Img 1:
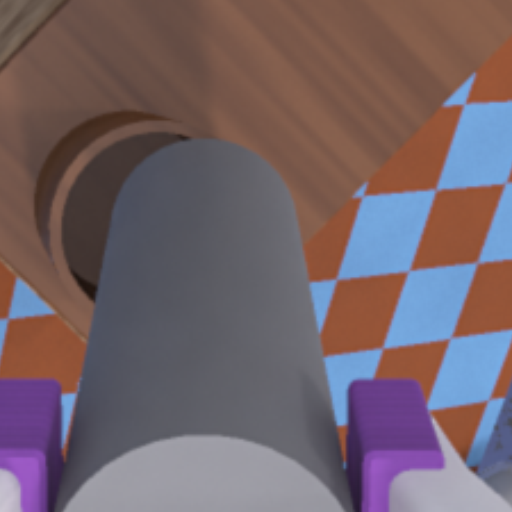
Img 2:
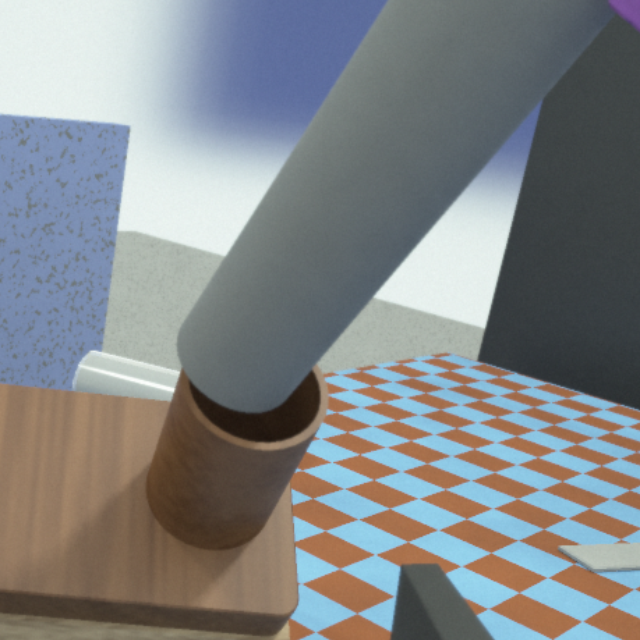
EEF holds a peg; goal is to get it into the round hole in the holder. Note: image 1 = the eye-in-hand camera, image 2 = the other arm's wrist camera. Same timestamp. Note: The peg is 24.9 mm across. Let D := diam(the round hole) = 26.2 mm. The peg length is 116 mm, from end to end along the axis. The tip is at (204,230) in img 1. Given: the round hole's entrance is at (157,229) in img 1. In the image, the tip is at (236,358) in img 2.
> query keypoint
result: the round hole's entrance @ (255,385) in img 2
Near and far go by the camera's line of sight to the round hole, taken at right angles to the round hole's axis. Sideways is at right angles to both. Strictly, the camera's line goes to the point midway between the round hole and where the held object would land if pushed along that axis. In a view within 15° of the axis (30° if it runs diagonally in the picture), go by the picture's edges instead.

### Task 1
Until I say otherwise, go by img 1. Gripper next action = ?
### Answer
Swing the peg's rear end 7° to the right and 9° toward the top of the picture, pivoting on its tip. Move the peg 6 mm to the left. Then slide it straight in.
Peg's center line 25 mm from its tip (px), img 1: (204,279)
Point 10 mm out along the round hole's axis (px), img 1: (166,236)
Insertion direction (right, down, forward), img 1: [-0.08, -0.16, 0.98]
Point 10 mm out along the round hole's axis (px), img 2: (268,355)
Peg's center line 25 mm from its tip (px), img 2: (296,277)
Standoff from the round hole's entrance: 3 mm
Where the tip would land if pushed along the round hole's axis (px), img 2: (233,366)
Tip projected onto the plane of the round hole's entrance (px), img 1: (201,228)

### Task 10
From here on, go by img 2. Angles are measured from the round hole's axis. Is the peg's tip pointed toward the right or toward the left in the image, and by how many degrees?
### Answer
Toward the left, 10°

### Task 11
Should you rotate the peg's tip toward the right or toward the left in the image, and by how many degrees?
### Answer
Toward the right, 10°

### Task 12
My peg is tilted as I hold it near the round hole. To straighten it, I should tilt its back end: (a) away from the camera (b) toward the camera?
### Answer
b

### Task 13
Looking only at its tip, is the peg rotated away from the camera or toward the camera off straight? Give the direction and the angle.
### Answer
Toward the camera, 4°

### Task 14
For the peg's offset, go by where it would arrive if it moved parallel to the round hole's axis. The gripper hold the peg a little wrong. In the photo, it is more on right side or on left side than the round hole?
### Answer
Left side

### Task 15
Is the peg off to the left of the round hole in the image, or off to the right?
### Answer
It's off to the left.
